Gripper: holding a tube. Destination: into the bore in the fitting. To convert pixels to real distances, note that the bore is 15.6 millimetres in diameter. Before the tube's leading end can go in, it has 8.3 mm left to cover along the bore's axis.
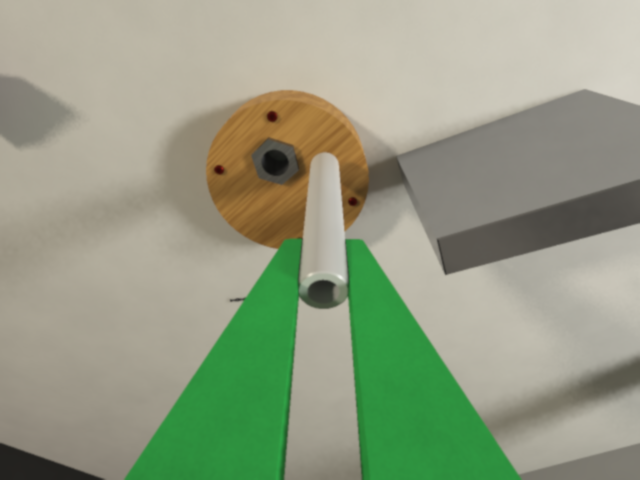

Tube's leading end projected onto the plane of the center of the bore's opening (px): (324, 160)
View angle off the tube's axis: 22°

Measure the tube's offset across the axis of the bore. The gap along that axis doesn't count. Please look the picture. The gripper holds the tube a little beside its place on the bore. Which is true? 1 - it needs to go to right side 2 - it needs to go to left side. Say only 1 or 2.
2

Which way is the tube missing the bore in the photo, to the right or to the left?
It's missing it to the right.

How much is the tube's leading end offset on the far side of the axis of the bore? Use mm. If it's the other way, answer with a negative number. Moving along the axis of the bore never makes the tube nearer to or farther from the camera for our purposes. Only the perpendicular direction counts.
-6.8

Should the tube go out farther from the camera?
Yes
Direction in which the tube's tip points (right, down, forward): [0.02, -0.56, 0.83]
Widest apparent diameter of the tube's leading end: 28 px
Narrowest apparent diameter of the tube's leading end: 27 px
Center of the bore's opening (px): (275, 163)

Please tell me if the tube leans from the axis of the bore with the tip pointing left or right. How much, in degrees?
0°
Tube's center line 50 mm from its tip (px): (324, 212)
